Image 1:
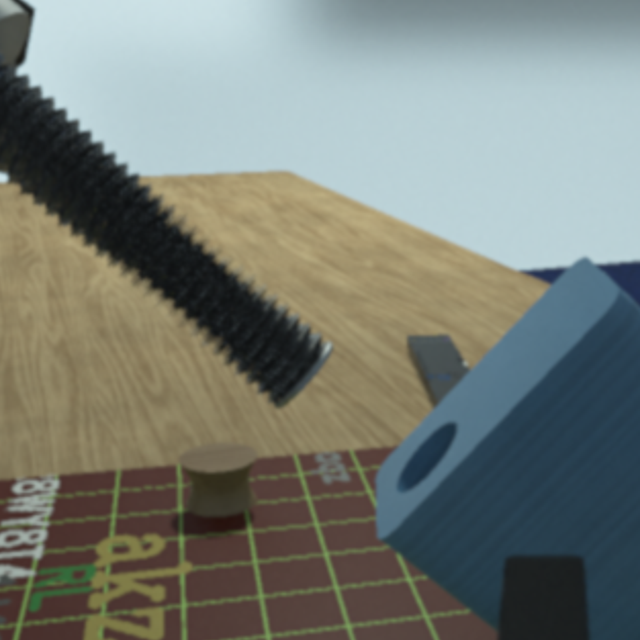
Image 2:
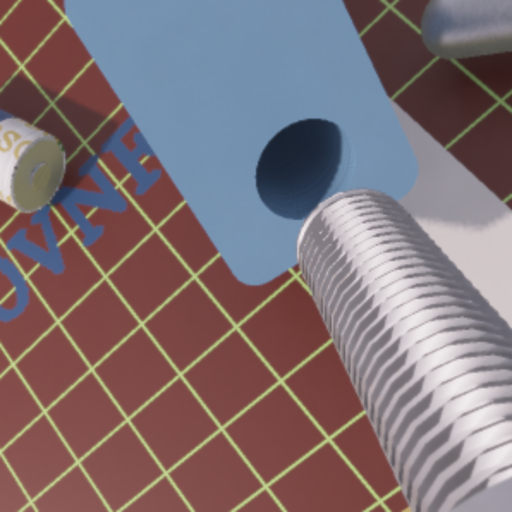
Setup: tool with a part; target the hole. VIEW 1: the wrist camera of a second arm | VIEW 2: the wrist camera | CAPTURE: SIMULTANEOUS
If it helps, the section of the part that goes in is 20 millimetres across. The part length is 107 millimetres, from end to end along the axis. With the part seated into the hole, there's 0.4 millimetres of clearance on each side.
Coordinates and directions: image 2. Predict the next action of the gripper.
Shift the part 2 mm left and 4 mm up in the image. Then push it straight in.
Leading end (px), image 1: [305, 377]
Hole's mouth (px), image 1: [426, 457]
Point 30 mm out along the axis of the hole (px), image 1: [328, 375]
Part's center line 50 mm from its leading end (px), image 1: [128, 224]
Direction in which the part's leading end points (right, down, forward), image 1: [0.72, 0.65, 0.24]
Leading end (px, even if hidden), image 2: [350, 241]
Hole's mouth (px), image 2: [305, 170]
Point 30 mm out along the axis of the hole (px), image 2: [340, 216]
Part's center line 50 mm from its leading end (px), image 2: [438, 377]
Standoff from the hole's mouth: 33 mm
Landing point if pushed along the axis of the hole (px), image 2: [310, 188]
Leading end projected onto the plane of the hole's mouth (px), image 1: [415, 467]
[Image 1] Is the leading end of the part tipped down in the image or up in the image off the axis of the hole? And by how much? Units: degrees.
Down, 1°
